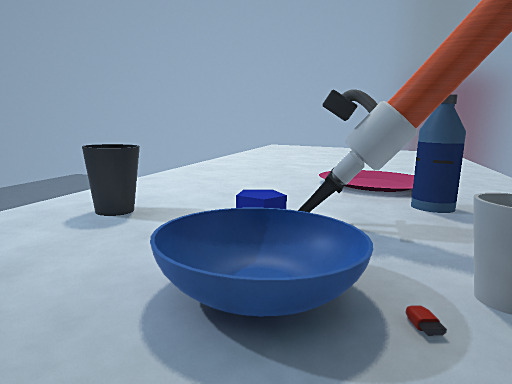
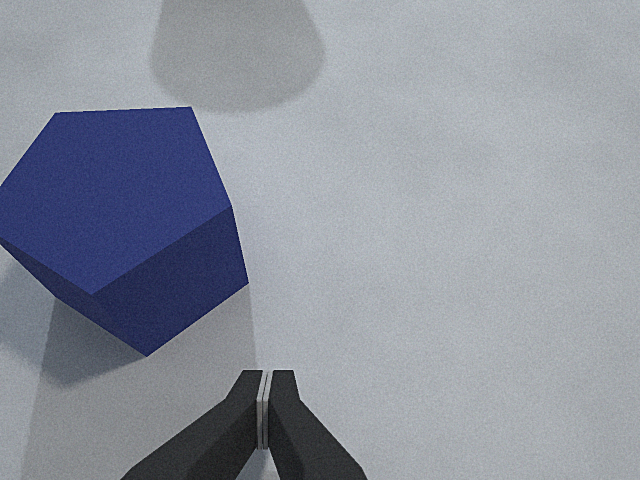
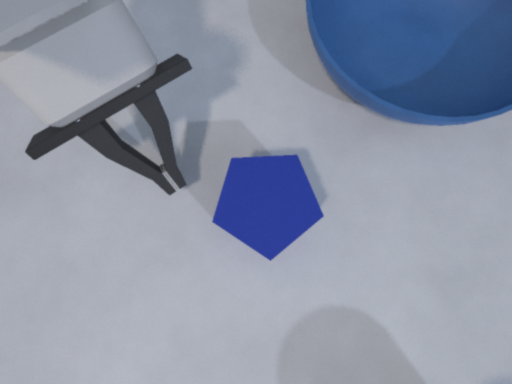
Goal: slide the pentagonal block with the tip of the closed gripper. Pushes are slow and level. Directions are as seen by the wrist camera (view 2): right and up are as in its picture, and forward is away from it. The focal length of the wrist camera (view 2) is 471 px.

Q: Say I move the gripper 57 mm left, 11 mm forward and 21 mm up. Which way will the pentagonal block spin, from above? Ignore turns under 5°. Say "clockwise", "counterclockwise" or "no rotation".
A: clockwise

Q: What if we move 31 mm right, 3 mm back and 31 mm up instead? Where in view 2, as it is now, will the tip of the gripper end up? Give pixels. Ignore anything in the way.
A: (386, 275)

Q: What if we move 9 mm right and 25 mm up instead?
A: (301, 298)

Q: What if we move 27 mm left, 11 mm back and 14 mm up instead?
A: (150, 348)

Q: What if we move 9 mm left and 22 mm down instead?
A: (235, 475)
